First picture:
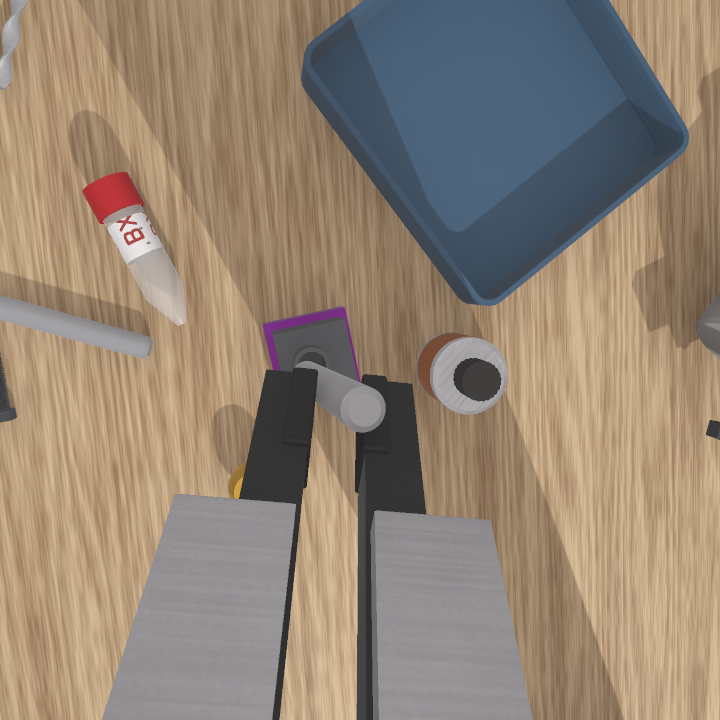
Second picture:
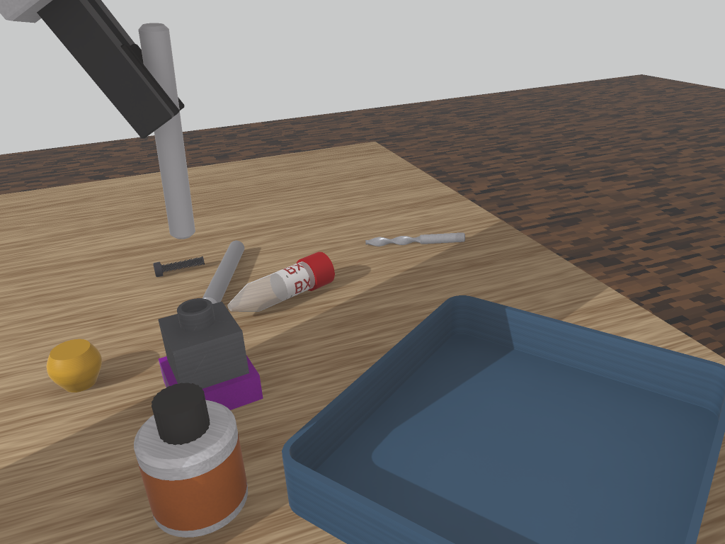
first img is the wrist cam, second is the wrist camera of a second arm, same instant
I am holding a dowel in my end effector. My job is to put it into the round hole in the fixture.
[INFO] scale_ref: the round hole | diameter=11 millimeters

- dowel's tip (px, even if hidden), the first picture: (306, 375)
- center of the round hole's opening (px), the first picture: (312, 365)
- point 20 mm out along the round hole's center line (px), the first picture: (316, 372)
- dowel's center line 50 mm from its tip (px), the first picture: (335, 393)
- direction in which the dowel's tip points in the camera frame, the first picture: [-0.24, -0.07, 0.97]
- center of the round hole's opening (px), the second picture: (194, 306)
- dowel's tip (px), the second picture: (183, 235)
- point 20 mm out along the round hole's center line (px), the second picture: (186, 263)
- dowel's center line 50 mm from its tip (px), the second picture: (165, 113)
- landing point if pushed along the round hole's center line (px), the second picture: (196, 301)
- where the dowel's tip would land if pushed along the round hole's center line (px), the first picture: (301, 363)
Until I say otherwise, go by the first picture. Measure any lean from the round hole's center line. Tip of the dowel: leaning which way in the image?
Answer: Left
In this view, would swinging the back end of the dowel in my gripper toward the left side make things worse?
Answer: No
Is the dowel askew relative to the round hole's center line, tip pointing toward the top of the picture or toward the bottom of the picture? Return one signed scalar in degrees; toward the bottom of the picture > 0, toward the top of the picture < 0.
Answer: +3
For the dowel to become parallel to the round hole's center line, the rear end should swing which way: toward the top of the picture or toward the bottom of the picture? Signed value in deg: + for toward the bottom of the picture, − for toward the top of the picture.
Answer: +3
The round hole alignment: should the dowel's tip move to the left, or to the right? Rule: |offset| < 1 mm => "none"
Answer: right
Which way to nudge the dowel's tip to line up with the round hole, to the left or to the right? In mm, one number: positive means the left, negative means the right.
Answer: -4.2
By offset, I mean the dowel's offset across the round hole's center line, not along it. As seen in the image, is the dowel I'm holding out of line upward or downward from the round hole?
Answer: upward
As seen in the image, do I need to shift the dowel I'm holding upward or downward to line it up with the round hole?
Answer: downward
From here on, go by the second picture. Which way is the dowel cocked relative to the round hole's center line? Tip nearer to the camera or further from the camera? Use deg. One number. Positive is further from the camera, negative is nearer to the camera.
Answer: +6
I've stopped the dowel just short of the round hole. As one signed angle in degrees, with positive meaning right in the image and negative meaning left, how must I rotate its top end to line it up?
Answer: -3°
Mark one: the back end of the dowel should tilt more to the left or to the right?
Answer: left
